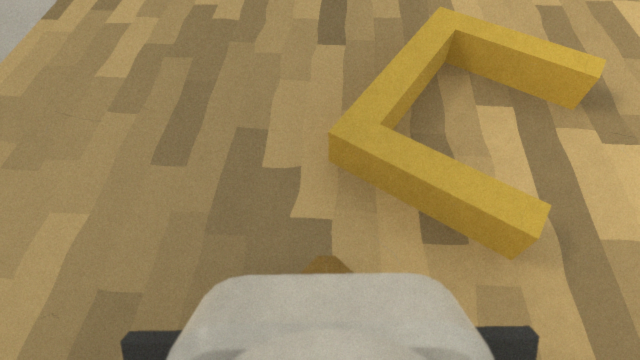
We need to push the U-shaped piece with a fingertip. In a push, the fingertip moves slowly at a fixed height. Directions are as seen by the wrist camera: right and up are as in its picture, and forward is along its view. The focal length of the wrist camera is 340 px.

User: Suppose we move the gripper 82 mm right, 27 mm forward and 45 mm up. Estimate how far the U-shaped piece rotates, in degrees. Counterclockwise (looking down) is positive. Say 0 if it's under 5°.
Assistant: 14

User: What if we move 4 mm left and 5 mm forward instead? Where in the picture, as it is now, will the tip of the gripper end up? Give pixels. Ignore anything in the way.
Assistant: (318, 264)

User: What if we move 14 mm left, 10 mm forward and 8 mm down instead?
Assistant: (298, 278)

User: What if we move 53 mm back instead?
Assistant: (329, 311)

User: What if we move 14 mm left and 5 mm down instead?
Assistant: (296, 277)

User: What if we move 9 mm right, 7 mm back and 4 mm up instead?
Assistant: (347, 261)

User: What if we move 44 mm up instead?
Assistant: (326, 171)

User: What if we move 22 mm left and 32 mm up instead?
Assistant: (279, 198)
